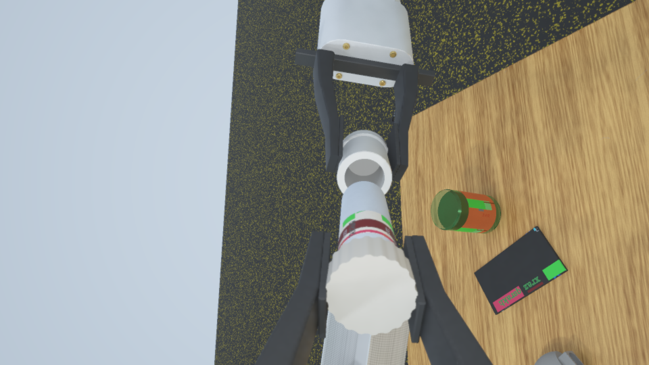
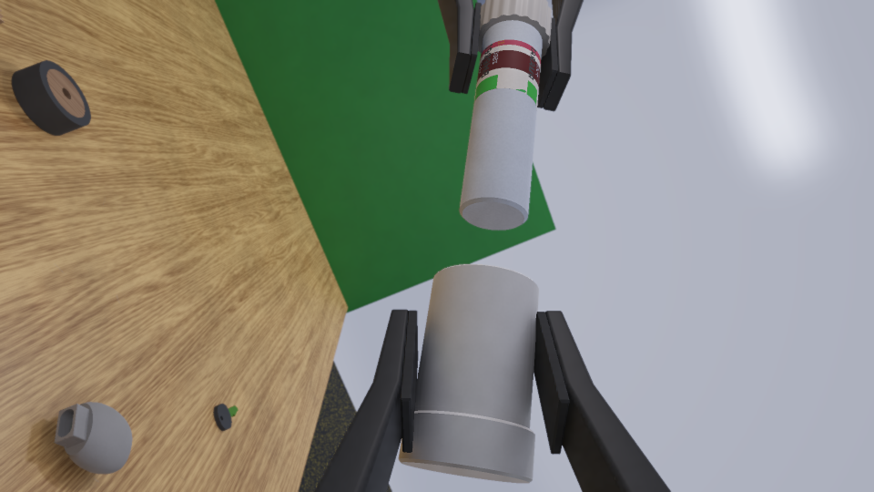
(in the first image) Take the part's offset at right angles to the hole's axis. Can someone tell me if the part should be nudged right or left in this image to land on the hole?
It should be nudged right.

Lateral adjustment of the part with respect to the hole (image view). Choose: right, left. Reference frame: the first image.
Right

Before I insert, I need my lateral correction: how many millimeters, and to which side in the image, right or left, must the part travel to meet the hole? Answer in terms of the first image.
1 mm, right

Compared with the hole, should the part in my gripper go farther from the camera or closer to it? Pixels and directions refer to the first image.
It should go closer to the camera.

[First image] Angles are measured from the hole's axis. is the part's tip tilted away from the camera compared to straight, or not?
yes

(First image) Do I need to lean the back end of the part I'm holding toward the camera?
No.

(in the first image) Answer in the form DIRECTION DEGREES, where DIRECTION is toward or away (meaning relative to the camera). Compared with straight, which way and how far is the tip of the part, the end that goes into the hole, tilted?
away 3
